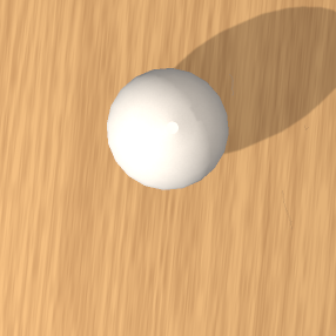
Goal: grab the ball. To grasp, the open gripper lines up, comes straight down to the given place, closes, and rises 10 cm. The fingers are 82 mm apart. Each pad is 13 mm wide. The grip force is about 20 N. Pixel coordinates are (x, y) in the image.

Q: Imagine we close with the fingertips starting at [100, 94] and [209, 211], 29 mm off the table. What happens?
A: It's held firmly, and lifts cleanly.
